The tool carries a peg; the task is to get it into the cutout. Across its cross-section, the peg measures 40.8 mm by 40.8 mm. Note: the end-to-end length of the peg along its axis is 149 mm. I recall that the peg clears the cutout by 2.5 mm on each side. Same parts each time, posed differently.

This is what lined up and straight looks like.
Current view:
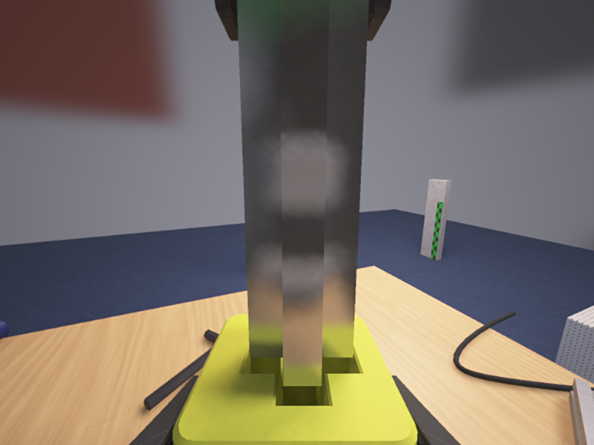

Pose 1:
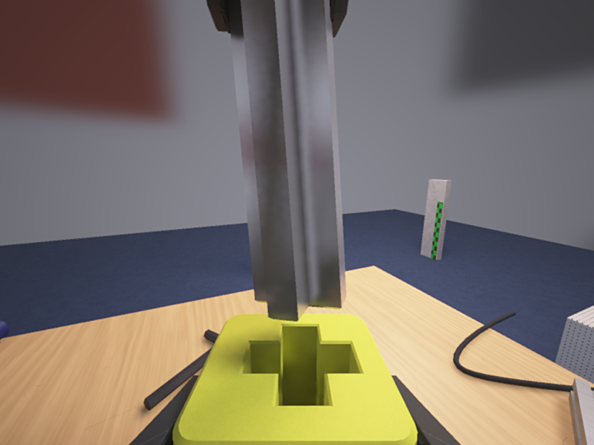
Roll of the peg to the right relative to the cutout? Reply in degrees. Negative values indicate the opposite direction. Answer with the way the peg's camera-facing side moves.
-20
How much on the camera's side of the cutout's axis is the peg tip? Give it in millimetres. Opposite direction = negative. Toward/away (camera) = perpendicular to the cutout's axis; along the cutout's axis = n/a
-13.9
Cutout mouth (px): (300, 355)
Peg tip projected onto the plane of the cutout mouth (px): (300, 335)
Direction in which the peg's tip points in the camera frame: [0.07, 0.99, 0.10]

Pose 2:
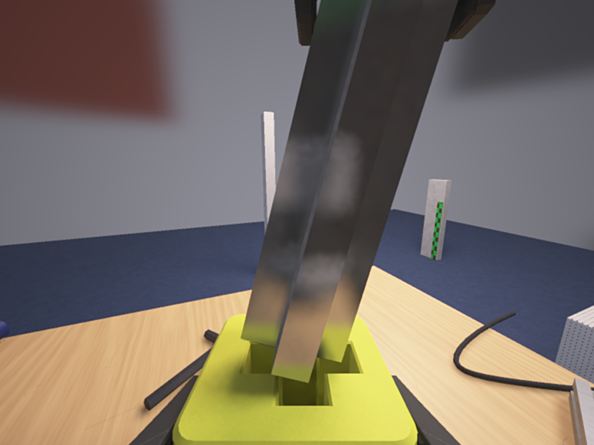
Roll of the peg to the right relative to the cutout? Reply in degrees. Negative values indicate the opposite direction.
-1
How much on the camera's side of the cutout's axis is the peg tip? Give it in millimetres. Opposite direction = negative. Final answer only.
0.0
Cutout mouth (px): (300, 355)
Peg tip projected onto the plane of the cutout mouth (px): (290, 355)
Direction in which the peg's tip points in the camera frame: [-0.25, 0.95, 0.17]

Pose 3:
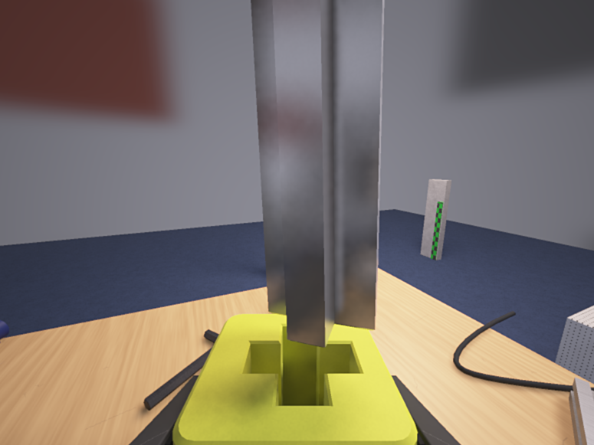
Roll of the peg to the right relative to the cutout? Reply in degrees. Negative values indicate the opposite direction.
-21
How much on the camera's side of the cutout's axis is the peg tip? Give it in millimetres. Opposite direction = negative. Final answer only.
2.4
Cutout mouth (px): (300, 355)
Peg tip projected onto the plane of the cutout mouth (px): (321, 360)
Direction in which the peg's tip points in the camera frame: [0.03, 0.98, 0.17]
